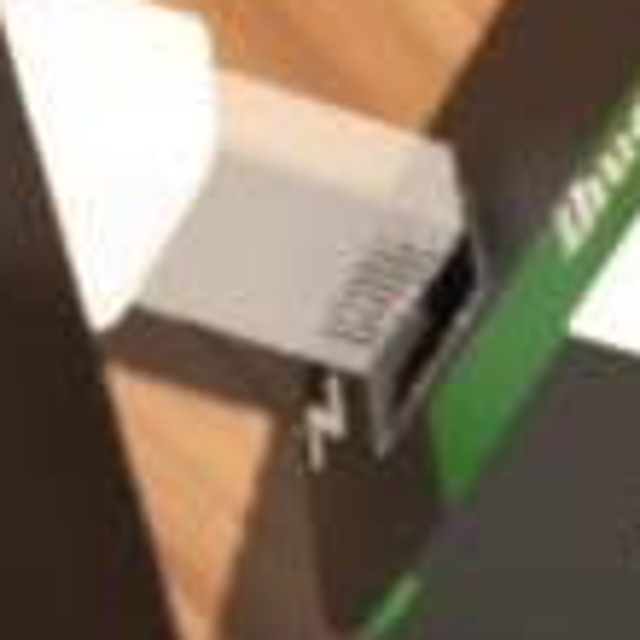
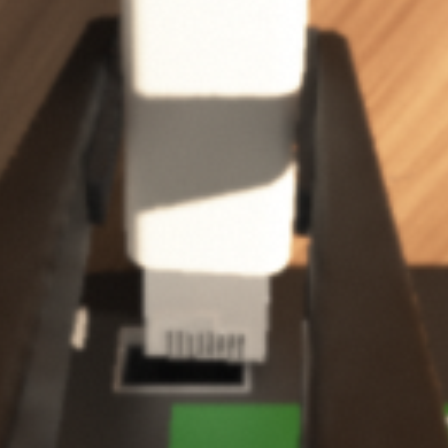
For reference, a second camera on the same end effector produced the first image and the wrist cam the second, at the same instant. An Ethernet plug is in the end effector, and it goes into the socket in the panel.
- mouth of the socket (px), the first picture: x=423, y=322
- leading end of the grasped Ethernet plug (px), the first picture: x=408, y=262
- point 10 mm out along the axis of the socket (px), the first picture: x=254, y=273
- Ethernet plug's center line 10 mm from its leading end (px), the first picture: x=241, y=207
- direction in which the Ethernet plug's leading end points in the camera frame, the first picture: [0.92, 0.31, 0.23]
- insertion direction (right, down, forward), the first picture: [0.94, 0.28, 0.21]
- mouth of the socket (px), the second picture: x=183, y=359
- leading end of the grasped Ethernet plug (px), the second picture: x=207, y=334
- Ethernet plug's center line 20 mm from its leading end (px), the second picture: x=211, y=187
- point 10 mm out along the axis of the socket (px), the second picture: x=180, y=289
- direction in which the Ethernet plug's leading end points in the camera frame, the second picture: [-0.07, 0.77, 0.63]
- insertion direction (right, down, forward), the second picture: [-0.03, 0.78, 0.63]
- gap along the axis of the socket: 1.8 mm
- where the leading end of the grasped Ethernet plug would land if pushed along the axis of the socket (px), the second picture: x=208, y=346
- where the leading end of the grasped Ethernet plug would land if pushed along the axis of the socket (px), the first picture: x=438, y=271

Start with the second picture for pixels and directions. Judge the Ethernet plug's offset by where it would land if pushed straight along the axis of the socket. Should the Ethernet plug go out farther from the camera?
No

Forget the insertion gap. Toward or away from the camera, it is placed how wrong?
Too far away from the camera

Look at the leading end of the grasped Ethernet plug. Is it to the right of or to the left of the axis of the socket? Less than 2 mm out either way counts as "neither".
right

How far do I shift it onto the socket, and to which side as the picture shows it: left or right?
2.5 mm to the left

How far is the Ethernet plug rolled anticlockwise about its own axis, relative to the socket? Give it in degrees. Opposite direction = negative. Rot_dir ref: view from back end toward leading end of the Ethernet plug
-2

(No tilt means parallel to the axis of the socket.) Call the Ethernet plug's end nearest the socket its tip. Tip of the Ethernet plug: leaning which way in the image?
Left

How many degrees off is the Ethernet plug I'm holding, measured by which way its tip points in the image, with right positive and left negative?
-2°
